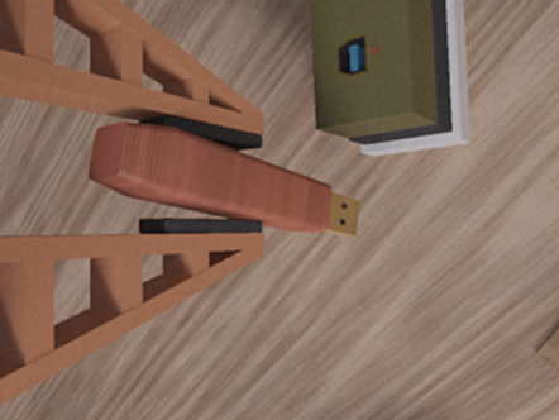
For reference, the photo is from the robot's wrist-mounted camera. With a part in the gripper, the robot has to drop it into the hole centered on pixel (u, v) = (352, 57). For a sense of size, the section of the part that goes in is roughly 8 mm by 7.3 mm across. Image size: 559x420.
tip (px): (346, 218)
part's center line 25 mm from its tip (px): (265, 195)
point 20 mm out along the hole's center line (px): (301, 28)
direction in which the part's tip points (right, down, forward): [0.54, 0.16, 0.83]
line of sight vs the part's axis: 39 deg
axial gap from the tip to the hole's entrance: 8.2 mm
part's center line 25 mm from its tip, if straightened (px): (271, 218)
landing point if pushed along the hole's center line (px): (364, 218)
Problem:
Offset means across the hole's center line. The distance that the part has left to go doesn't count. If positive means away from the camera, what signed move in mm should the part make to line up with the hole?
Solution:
+16.0 mm
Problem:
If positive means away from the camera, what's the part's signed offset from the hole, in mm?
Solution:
-16.0 mm
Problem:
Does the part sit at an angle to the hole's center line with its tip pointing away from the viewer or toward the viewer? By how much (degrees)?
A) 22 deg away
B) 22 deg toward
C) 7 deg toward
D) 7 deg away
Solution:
C
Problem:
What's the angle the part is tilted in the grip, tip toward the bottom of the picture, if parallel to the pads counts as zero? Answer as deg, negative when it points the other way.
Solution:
9
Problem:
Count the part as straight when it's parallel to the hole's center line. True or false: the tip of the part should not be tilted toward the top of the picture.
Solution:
False
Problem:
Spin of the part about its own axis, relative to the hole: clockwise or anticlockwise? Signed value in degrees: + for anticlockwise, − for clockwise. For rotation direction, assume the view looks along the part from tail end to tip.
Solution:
-3
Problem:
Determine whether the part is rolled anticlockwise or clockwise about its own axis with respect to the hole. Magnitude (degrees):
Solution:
3 deg clockwise
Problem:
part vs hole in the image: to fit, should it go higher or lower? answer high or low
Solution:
high
